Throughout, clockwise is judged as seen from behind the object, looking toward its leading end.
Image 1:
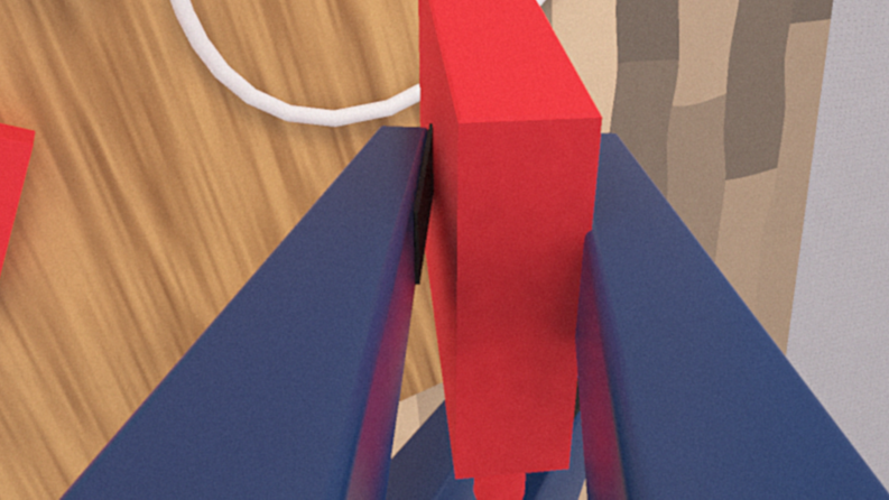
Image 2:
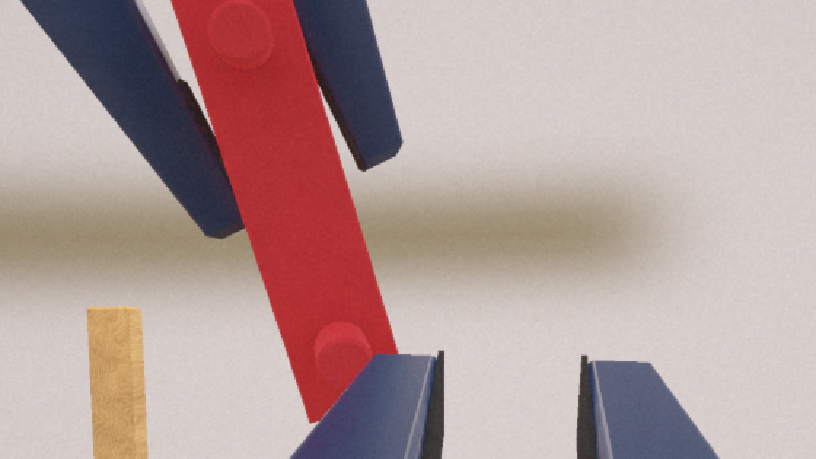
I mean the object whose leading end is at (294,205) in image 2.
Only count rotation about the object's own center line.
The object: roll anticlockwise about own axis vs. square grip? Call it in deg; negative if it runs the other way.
9
